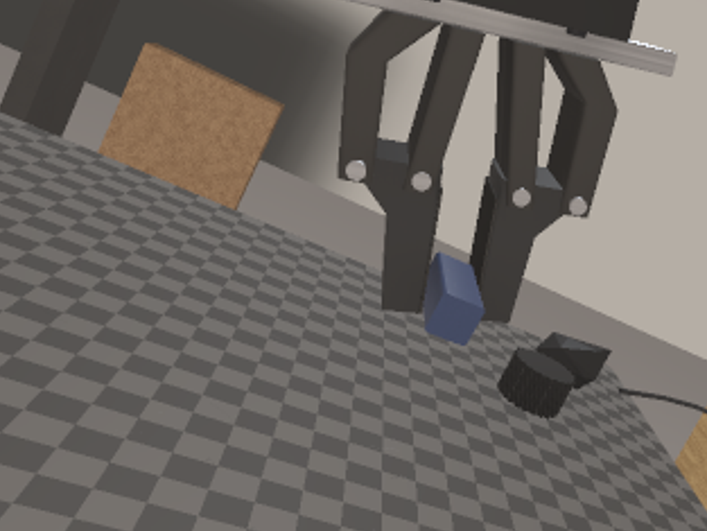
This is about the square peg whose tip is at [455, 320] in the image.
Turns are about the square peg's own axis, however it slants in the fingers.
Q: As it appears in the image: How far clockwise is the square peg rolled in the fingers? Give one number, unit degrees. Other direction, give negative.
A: 17
